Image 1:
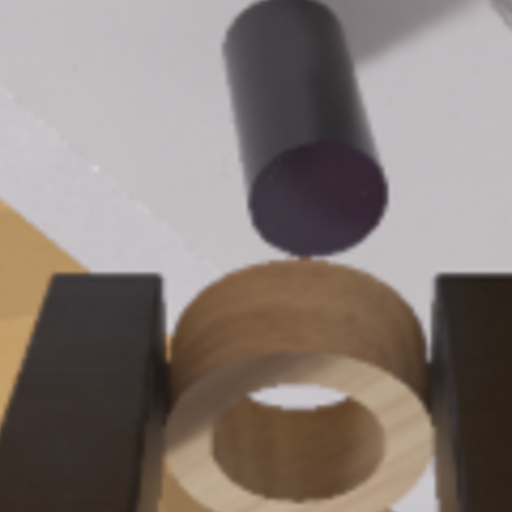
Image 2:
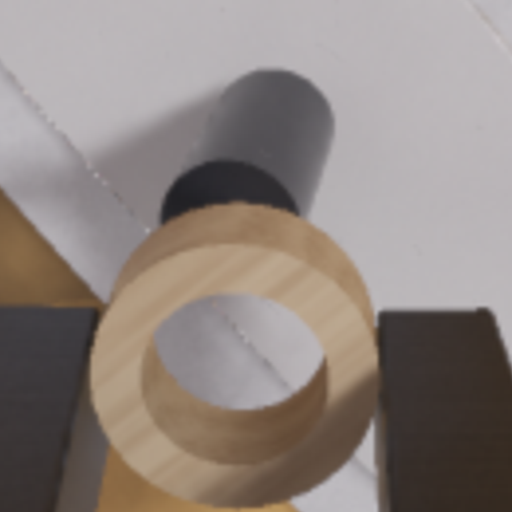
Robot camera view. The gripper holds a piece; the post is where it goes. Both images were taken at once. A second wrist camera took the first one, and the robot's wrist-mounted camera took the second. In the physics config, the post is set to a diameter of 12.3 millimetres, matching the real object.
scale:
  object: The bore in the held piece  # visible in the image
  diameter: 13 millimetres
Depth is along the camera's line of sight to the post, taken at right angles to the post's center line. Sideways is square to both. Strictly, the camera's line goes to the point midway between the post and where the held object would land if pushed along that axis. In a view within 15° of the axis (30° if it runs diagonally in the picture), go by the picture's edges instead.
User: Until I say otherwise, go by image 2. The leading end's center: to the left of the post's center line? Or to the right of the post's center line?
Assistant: Right
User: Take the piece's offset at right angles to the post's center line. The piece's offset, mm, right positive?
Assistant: 3.8 mm
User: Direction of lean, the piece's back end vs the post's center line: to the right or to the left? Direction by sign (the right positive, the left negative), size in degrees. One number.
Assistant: +4
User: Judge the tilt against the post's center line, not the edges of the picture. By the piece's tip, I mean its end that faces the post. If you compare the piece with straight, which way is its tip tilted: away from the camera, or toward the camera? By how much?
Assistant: Away from the camera, 7 degrees
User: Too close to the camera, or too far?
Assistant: Too close.
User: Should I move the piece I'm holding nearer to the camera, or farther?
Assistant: I should move it farther.
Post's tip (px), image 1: (318, 201)
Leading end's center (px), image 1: (298, 350)
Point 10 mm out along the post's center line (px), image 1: (334, 270)
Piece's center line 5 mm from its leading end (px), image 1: (298, 397)
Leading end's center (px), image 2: (240, 329)
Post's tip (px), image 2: (230, 227)
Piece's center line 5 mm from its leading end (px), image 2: (237, 354)
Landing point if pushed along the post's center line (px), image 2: (277, 228)
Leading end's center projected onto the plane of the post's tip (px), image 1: (271, 205)
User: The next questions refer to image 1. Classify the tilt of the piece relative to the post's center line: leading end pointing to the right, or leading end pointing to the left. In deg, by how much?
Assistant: Right, 8 deg
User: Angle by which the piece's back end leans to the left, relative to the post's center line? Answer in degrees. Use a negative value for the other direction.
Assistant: +8
